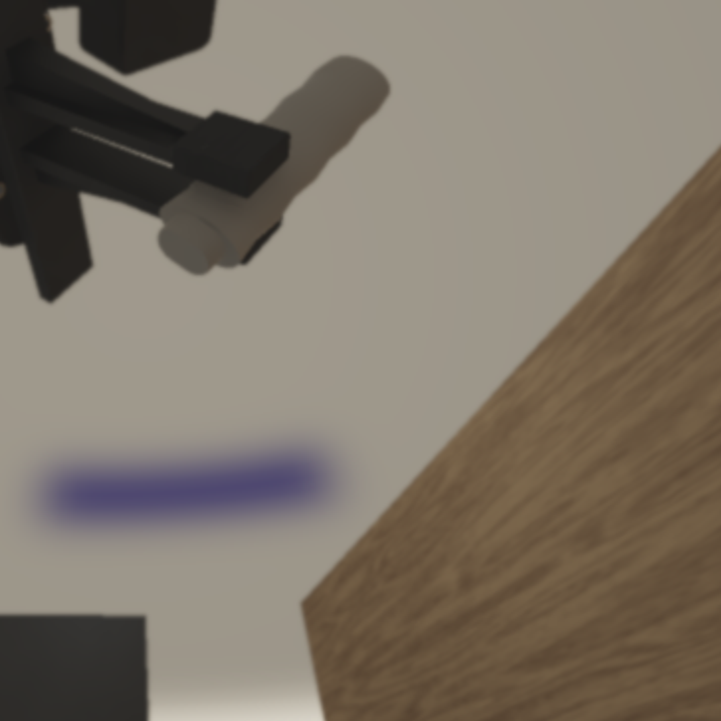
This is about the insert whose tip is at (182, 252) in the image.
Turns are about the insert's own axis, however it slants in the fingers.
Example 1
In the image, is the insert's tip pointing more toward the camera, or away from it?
Toward

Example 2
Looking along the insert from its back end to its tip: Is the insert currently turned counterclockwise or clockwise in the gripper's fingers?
Counterclockwise
